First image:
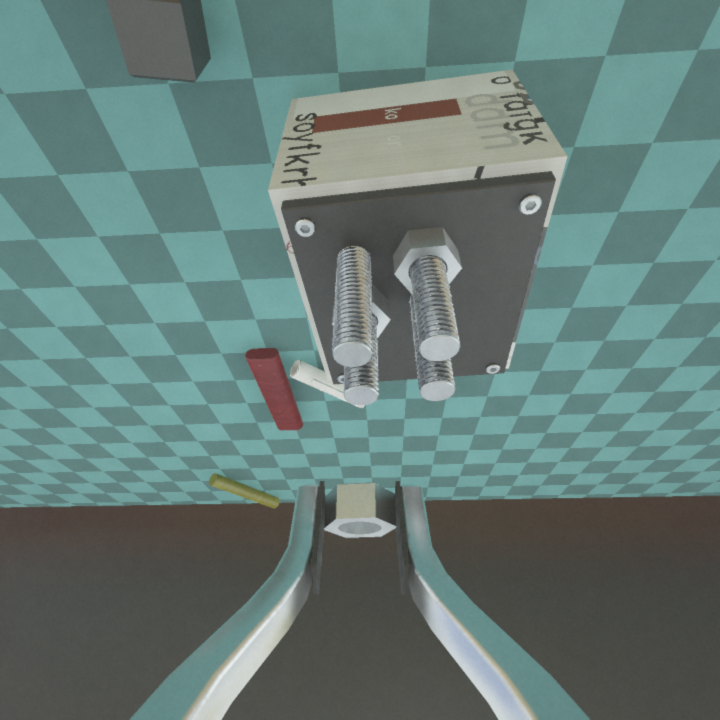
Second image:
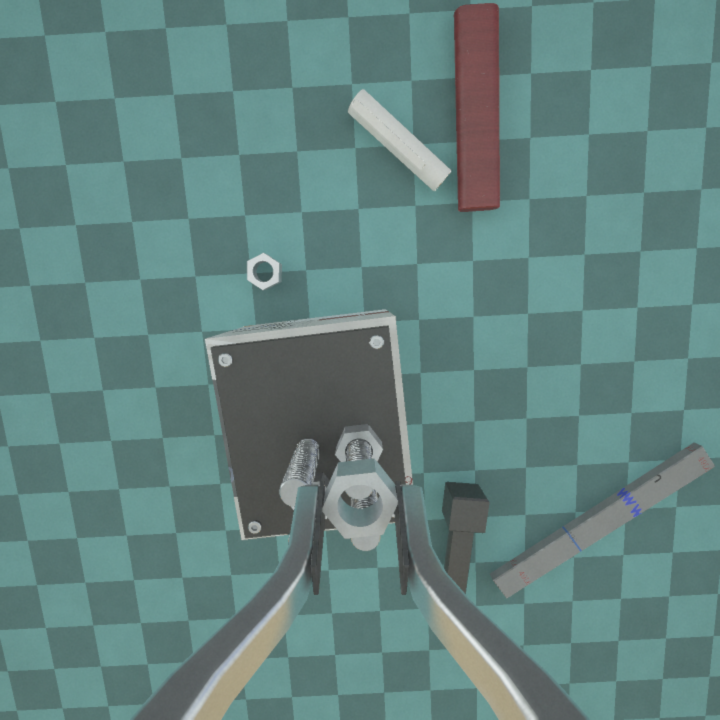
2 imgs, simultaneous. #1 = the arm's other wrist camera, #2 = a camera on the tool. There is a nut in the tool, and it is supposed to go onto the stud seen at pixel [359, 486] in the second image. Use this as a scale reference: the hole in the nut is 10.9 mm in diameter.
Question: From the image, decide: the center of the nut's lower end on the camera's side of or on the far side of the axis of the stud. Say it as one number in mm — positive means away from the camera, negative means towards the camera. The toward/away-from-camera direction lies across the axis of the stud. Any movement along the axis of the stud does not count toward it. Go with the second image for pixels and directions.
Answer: -11

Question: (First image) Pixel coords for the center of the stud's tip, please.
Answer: (361, 396)

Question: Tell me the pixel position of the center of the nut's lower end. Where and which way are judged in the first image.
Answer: (359, 494)

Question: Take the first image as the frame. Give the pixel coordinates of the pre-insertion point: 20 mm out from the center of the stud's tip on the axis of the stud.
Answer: (361, 465)

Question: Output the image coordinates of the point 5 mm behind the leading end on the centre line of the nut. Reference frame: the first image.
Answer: (359, 513)

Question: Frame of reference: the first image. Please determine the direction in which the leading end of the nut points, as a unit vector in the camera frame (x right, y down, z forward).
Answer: [0.00, -0.79, 0.61]

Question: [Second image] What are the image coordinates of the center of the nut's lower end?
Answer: (360, 489)

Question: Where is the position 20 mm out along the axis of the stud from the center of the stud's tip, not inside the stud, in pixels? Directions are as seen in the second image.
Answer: (359, 520)

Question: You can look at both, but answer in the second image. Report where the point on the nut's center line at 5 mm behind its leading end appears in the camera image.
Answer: (360, 498)

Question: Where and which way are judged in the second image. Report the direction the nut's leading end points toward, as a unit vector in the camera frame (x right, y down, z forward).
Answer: [0.00, -0.17, 0.99]

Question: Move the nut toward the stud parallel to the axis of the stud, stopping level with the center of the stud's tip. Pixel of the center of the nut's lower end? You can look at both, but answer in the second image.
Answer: (359, 453)

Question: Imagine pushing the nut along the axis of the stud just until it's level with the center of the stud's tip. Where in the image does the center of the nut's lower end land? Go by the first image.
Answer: (360, 416)
